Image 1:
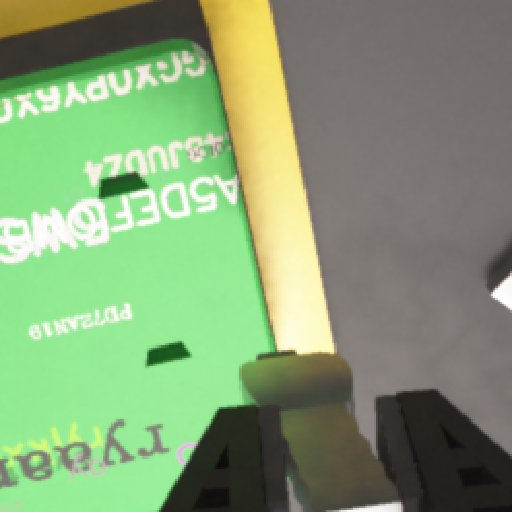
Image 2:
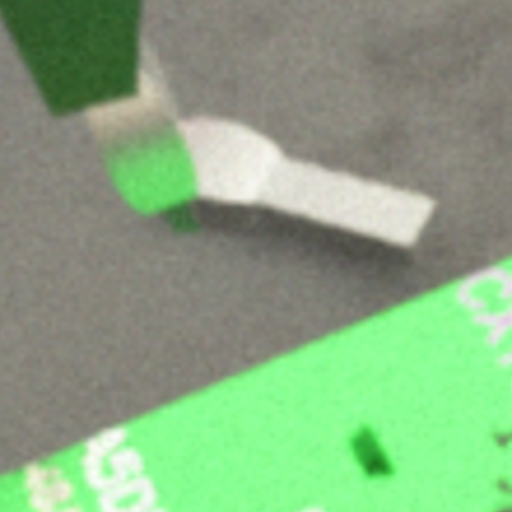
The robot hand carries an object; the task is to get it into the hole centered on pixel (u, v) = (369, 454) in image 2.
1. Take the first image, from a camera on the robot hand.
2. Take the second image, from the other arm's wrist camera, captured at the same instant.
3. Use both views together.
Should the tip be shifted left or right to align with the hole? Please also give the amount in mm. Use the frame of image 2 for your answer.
right, 10 mm

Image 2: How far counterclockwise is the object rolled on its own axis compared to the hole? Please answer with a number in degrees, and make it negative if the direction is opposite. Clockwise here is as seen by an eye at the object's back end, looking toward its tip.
-7

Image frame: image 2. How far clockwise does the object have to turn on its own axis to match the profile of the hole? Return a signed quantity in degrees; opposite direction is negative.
-7

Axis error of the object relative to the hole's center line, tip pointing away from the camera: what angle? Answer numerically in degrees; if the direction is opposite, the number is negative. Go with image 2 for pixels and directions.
-4

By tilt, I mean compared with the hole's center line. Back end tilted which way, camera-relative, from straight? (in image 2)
Away from the camera.

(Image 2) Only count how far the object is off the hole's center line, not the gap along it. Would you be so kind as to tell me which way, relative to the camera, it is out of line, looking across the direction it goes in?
Away from the camera

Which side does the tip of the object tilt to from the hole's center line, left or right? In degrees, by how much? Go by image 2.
right, 5°

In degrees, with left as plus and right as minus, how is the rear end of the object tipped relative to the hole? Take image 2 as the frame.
+5°

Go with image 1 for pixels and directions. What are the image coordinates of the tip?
(276, 359)

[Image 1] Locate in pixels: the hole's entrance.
(166, 353)

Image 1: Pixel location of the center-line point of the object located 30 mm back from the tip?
(332, 470)

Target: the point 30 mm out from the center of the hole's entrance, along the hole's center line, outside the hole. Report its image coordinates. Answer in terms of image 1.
(173, 465)

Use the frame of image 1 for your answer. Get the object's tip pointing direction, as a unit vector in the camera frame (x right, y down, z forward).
[-0.11, -0.39, 0.92]

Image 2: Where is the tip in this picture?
(181, 213)

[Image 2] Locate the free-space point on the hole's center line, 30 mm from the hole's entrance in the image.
(312, 246)

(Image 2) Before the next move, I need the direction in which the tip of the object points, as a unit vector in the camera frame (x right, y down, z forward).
[0.14, 0.59, 0.80]

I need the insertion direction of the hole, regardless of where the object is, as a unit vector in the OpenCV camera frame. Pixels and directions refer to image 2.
[0.03, 0.56, 0.83]

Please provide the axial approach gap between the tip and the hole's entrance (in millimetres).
24 mm

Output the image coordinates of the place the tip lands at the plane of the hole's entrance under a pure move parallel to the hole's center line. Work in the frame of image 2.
(236, 376)

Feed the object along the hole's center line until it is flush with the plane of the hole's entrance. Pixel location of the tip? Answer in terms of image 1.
(257, 282)

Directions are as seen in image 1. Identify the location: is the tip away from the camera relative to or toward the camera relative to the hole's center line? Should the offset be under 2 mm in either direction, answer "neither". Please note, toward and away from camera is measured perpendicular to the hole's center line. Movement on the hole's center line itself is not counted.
toward

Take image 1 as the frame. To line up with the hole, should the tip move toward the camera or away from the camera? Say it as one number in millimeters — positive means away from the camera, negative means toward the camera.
+9
